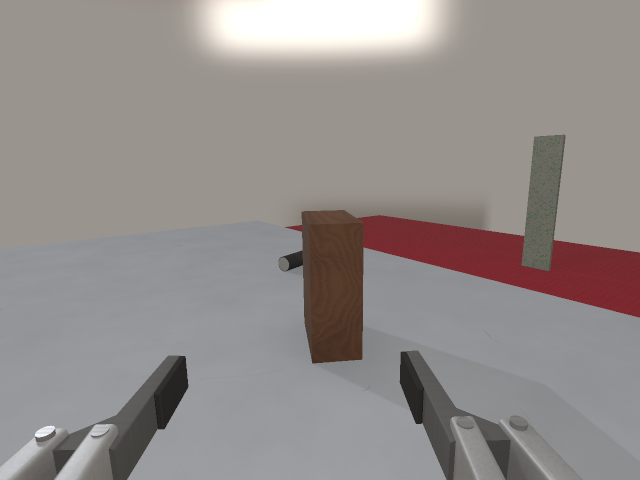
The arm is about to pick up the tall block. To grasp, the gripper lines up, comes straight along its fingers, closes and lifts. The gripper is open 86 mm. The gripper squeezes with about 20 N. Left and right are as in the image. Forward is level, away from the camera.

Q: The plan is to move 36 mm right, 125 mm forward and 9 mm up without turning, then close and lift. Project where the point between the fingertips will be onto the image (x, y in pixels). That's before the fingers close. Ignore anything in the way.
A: (354, 264)

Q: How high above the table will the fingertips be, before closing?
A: 54 mm

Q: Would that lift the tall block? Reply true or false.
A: true
